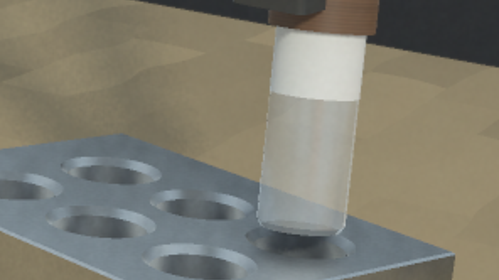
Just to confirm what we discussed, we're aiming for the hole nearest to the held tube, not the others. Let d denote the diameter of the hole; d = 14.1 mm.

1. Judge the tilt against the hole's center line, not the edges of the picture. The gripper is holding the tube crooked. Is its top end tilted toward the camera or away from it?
away

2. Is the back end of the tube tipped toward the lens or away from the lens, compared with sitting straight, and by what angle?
Away from the lens, 6.4°
